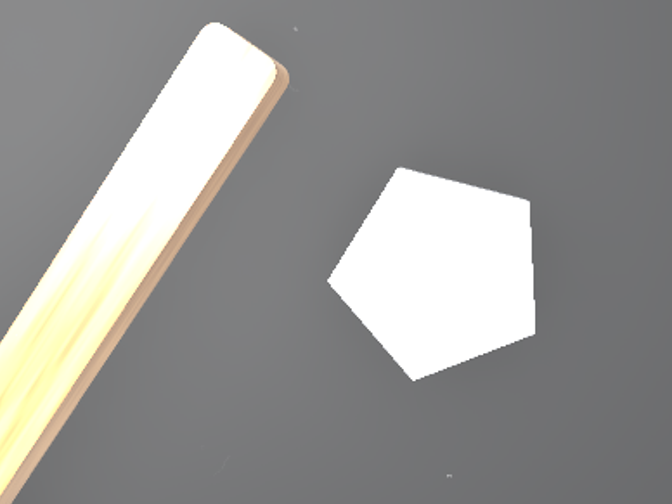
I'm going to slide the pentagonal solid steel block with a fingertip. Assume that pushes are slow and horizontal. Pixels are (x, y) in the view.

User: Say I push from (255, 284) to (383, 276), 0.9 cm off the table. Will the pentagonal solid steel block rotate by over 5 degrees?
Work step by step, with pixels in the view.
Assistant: In the view, it goes mostly right.
The center of mass is at (440, 269).
The push's line passes through the center of mass.
Pushing right, through the center of mass, slides it with almost no turn.
Answer: No.
